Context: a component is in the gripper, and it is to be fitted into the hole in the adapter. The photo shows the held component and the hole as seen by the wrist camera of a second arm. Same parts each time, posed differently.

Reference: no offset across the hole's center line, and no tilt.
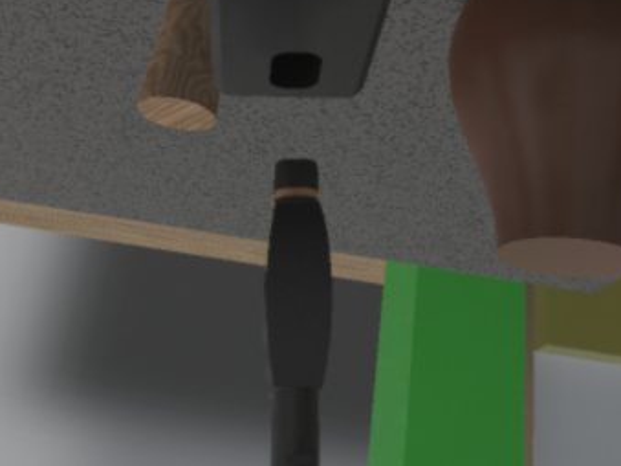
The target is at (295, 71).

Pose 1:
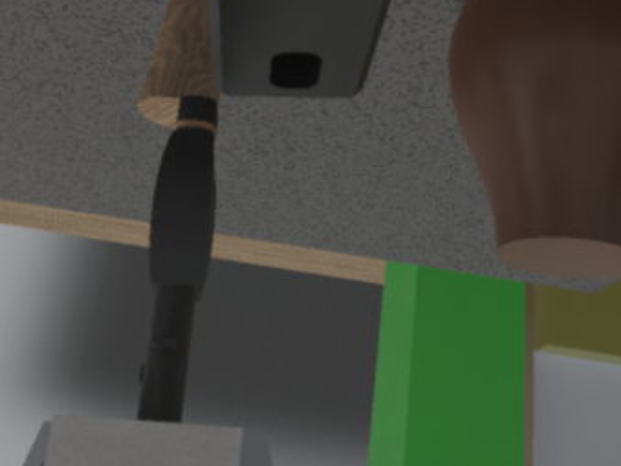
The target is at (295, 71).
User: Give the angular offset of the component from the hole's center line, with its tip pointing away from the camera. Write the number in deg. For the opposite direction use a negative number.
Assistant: 0

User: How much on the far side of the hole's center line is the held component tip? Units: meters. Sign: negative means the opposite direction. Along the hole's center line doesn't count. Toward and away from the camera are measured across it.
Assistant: 0.0159

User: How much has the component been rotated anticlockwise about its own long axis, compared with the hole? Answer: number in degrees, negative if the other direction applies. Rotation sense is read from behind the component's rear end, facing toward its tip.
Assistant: 0

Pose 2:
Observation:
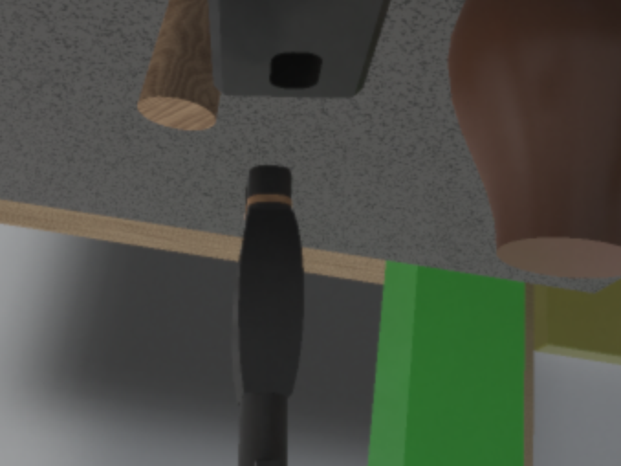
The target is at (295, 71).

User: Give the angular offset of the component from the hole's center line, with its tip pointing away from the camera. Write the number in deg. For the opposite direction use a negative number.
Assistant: 2

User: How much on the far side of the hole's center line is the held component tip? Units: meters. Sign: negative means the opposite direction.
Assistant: 0.0014

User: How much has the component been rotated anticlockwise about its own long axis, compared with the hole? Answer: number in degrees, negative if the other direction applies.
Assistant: -3

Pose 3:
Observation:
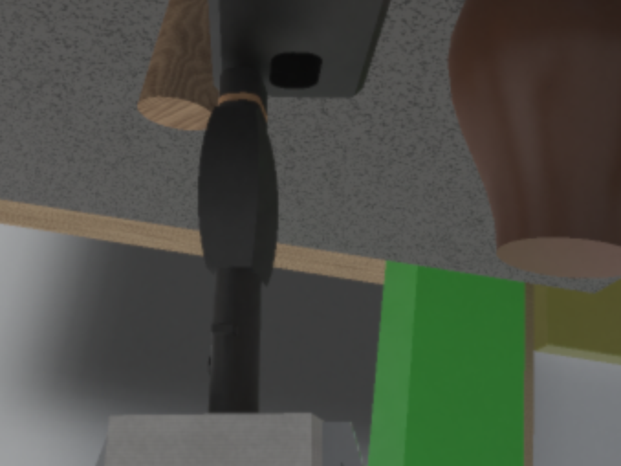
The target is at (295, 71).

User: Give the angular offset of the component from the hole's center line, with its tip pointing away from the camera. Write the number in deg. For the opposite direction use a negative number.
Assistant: 0

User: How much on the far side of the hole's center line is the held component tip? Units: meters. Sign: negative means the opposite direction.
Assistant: 0.0017

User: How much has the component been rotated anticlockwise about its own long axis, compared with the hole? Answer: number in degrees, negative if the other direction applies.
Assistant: 10

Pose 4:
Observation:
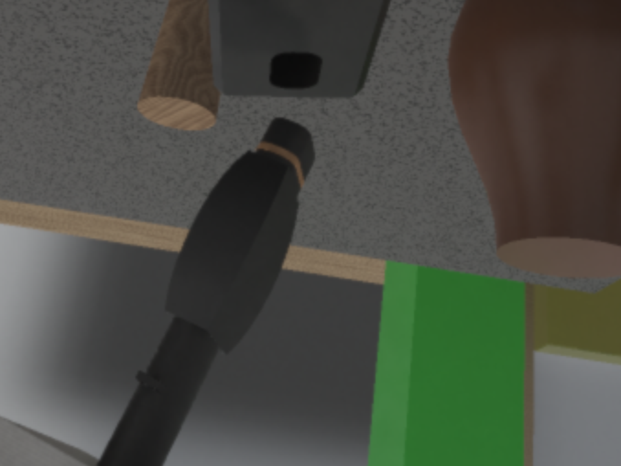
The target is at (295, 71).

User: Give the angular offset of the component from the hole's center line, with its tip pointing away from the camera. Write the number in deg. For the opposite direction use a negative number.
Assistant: 2

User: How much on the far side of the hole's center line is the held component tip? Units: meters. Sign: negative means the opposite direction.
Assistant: -0.0051

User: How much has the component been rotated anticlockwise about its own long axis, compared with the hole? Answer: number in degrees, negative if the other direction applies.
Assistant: 10

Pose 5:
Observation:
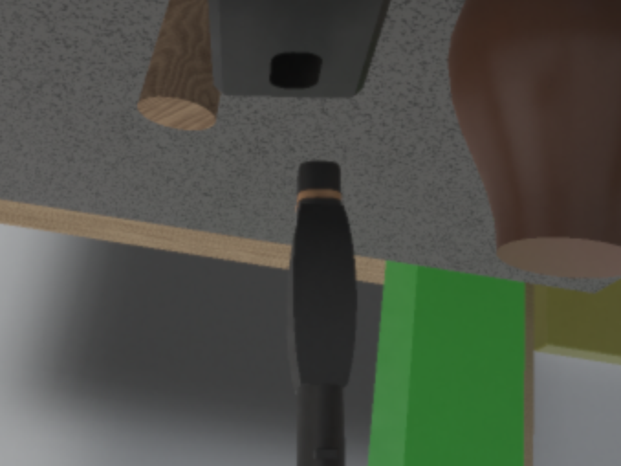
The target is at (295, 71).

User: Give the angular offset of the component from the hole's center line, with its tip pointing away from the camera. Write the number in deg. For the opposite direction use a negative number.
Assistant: 0

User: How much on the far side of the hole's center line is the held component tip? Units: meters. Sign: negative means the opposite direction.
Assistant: 0.0039

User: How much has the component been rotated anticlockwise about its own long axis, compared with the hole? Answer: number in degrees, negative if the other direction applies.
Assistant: 0
